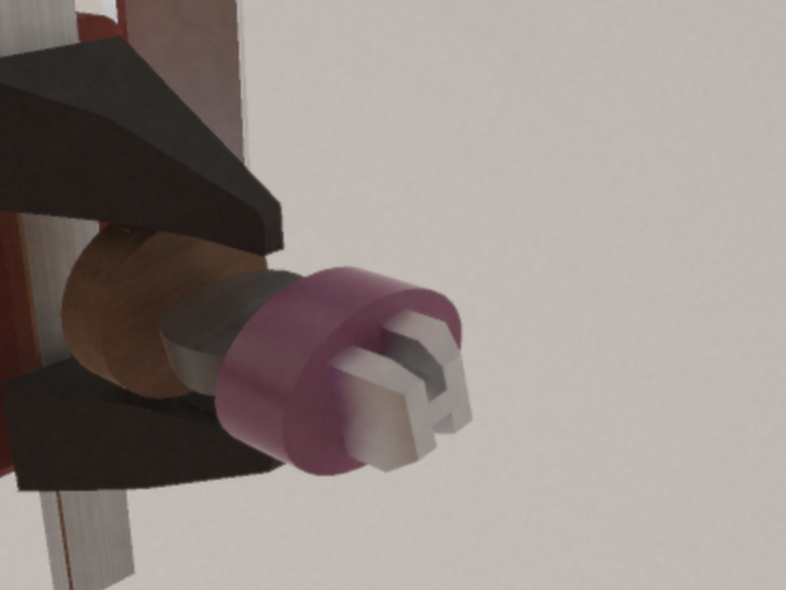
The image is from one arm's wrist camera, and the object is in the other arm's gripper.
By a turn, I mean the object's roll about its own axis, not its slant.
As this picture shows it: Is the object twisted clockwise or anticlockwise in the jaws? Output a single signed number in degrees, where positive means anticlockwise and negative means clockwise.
14
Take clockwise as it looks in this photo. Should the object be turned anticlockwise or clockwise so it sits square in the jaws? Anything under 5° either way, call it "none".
Clockwise
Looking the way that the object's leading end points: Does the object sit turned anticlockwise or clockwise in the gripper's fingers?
Clockwise
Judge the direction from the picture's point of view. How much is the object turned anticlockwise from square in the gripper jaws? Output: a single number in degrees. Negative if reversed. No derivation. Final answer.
14
